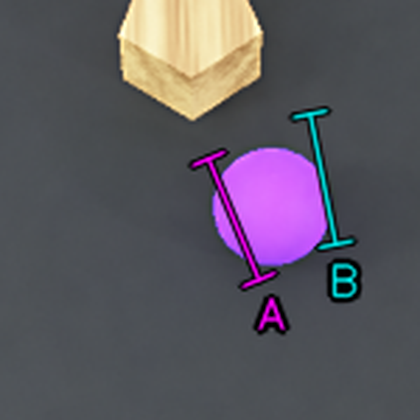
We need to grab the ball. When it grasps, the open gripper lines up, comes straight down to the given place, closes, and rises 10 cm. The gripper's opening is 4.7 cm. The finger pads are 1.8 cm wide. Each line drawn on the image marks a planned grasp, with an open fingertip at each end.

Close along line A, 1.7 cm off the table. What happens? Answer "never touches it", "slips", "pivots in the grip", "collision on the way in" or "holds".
holds
